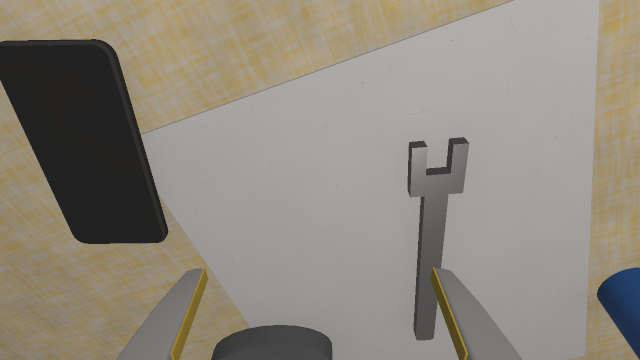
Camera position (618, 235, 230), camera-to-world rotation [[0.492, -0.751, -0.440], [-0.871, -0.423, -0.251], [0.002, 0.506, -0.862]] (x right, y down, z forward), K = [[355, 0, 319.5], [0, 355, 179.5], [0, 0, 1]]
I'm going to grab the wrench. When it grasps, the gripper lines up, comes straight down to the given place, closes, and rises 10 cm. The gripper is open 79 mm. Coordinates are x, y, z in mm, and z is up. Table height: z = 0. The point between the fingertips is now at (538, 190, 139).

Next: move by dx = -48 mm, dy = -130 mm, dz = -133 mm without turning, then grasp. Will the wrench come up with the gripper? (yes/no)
yes

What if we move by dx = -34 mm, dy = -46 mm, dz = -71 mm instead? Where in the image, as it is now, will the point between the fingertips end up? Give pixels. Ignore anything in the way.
(357, 249)

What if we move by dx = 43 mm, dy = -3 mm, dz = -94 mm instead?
(364, 94)

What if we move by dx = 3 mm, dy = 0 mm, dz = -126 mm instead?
(321, 129)

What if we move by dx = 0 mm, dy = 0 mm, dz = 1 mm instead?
(319, 275)

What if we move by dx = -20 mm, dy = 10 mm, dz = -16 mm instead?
(273, 266)

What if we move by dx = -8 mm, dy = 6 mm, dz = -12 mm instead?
(294, 258)

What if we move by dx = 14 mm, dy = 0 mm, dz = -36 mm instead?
(335, 188)
